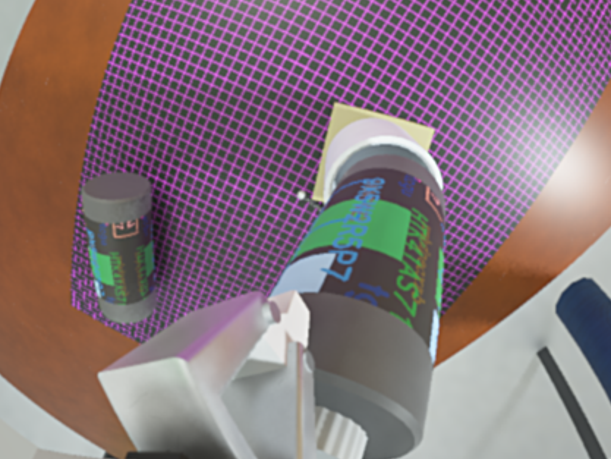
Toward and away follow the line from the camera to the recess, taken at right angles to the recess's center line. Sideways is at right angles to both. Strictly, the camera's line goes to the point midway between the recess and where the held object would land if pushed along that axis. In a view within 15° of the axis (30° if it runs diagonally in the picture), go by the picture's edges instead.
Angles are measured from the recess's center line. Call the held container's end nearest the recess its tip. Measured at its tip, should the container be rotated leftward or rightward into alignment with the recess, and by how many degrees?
Leftward, 18°
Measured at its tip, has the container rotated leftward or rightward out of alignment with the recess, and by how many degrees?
Rightward, 18°
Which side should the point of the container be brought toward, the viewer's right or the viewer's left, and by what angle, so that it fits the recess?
The viewer's left, 18°
